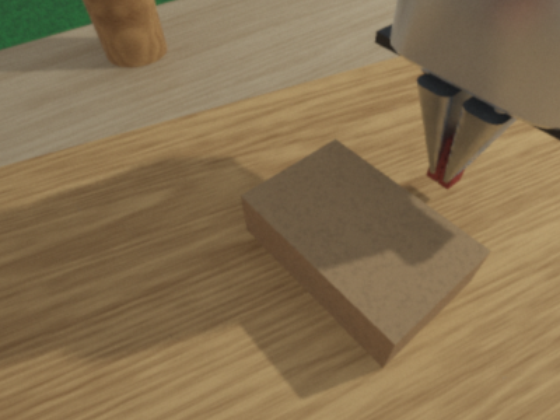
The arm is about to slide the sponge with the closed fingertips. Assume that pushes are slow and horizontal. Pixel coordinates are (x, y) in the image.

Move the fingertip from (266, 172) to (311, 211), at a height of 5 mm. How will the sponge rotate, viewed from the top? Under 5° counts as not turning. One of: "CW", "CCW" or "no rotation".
no rotation
